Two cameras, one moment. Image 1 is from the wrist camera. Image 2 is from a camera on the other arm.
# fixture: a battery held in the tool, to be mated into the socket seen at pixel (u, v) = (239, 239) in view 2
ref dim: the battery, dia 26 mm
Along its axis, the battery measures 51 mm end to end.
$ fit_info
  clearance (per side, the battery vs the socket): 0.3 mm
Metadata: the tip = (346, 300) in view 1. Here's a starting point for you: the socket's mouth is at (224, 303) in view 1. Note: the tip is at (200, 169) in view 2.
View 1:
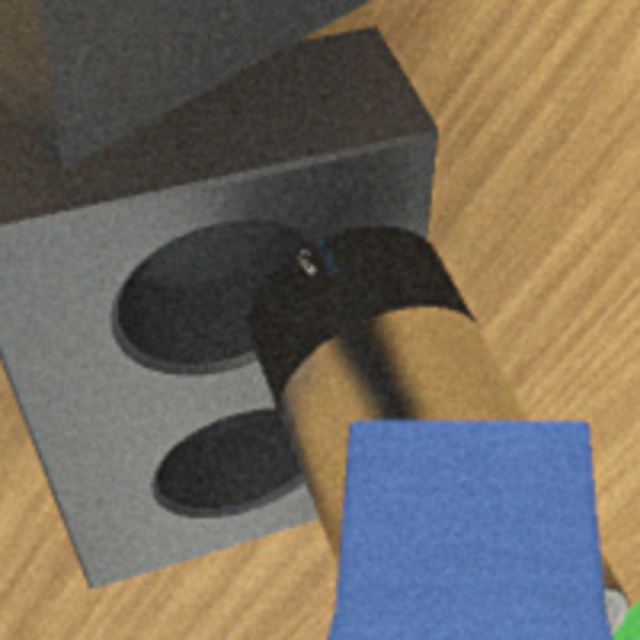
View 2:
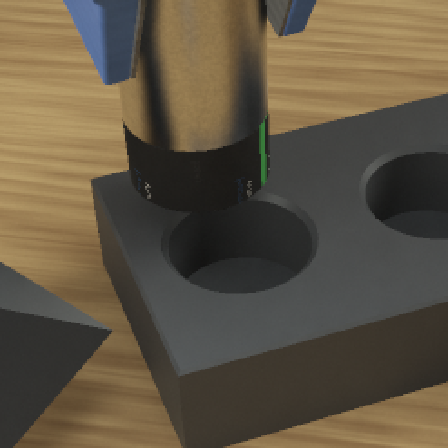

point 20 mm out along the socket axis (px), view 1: (269, 426)
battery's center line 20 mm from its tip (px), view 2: (192, 75)
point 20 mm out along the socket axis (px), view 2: (235, 150)
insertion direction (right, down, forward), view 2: [0.03, 0.65, 0.76]
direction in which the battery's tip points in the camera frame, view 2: [0.03, 0.65, 0.76]
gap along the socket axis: 7 mm
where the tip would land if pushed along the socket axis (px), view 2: (202, 197)
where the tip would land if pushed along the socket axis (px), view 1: (329, 263)
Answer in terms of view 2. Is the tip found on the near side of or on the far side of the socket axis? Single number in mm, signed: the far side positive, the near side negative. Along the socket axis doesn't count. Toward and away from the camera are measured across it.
13
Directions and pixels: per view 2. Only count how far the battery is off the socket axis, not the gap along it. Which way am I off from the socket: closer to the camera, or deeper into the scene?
Deeper into the scene.
